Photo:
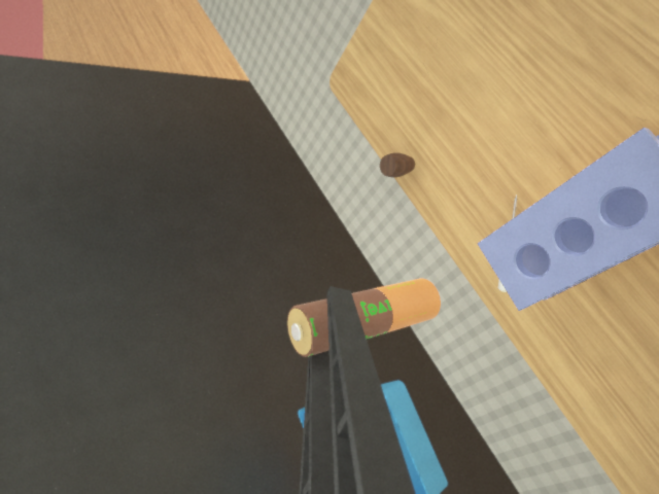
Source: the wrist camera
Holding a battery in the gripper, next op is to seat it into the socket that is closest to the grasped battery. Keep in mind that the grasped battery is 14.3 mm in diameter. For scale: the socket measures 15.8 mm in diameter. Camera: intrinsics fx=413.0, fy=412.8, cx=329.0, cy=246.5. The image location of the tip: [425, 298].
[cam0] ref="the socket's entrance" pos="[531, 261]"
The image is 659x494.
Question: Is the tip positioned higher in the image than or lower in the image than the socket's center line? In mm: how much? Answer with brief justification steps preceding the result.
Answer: Tip at [425, 298], socket at [531, 261]
Gap along the axis ≈ 85.4 mm
Pushed straight in, it lands at [537, 265]
Its miss has a component of 5.4 px down in the image
Scale that way ≈ 2.14 px/mm
Offset = 5.4 / 2.14 = 2.5 mm
Answer: lower, 2.5 mm
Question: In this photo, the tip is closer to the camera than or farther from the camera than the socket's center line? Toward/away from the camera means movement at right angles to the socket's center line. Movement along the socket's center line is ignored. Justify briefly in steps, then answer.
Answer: Tip at [425, 298], socket at [531, 261]
Gap along the axis ≈ 85.4 mm
Pushed straight in, it lands at [537, 265]
Its miss has a component of 4.0 px closer to the camera
Scale that way ≈ 2.08 px/mm
Offset = 4.0 / 2.08 = 1.9 mm
Answer: closer
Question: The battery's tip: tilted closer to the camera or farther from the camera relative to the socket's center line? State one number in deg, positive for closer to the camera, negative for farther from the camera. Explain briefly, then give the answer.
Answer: If it were straight, the battery would be seen about 40° from end-on
It's seen about 45° from end-on
Its back end leans 45 - 40 = 5° farther from the camera, so its tip points closer to the camera
Answer: 5
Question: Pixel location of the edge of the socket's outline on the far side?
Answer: [516, 265]
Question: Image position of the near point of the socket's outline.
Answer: [547, 256]
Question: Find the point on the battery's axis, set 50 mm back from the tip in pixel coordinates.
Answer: [299, 331]
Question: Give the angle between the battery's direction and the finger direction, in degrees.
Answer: 61 degrees
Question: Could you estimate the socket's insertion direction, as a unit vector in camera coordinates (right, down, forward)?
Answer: [0.77, -0.11, 0.63]
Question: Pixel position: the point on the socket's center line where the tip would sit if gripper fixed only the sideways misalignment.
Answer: [418, 292]
